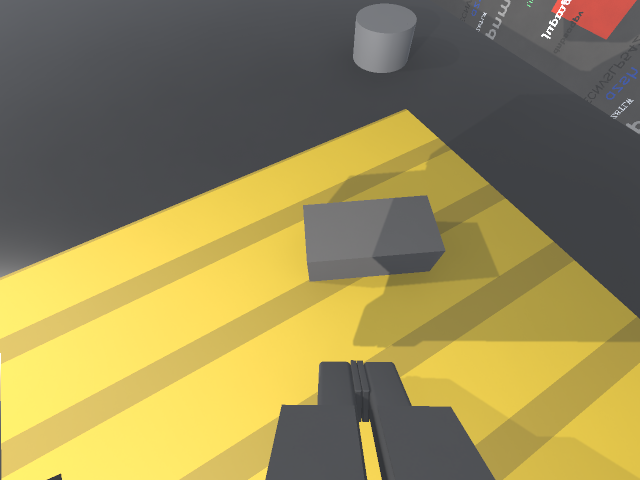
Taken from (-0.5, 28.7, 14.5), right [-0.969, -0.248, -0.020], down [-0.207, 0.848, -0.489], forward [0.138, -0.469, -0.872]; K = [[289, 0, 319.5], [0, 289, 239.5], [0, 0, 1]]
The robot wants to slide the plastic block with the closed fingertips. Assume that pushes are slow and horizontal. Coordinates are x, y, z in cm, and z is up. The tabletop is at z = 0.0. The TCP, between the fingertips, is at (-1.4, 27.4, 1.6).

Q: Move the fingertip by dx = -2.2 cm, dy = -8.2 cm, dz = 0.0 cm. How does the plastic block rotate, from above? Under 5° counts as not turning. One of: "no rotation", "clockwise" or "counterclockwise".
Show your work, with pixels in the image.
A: The push goes from (356, 373) to (426, 220).
In the image, it goes mostly up.
The center of mass is at (367, 239). Projected to the push's height, it's at (368, 235).
The push's line passes right of the center of mass.
Pushing up, right of the center of mass, turns it counterclockwise.
Answer: counterclockwise
